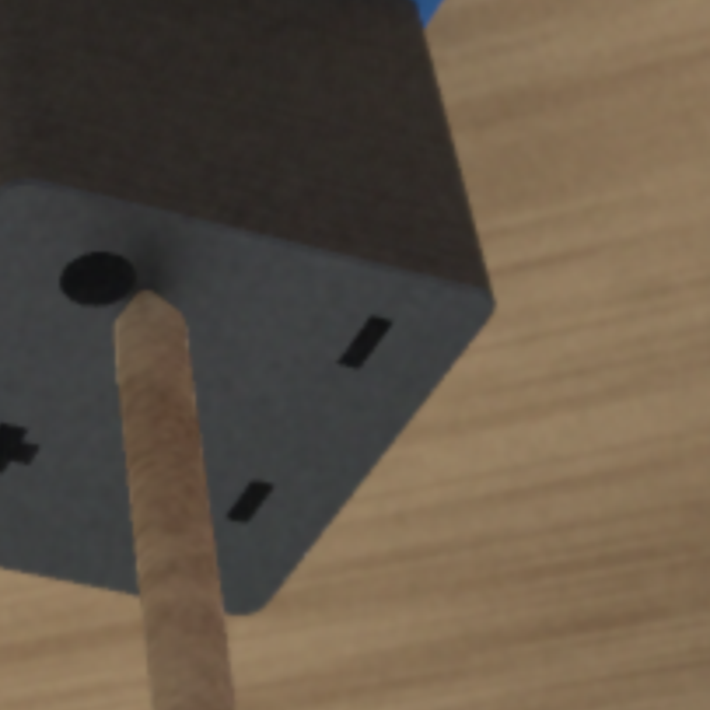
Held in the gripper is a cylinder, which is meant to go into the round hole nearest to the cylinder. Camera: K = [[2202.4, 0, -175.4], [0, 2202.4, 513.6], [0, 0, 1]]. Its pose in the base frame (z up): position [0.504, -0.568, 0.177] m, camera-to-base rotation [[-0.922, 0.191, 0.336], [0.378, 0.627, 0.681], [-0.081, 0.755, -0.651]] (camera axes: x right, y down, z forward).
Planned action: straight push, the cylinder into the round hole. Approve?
Not yet. Move the cylinder 3.6 mm to the left and 2.5 mm toward the viewer. Then push it straight in.
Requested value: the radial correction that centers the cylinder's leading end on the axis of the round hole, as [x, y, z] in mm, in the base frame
[3.0, -3.2, 0.3]
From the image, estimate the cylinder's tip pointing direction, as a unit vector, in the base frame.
[0.06, -0.05, -1.00]
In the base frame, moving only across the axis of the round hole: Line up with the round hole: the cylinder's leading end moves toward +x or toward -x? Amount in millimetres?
+x, 3.0 mm
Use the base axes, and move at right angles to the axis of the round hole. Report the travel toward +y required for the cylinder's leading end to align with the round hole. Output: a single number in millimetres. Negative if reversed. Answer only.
-3.2
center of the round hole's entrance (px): (97, 279)
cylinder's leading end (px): (145, 297)
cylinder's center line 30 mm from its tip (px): (180, 594)
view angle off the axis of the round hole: 45°
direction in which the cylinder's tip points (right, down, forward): [0.01, -0.77, 0.63]
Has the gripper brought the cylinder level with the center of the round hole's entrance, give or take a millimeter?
yes
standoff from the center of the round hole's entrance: 0.2 mm
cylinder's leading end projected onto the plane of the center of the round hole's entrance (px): (145, 296)
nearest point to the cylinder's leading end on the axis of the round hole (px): (98, 281)
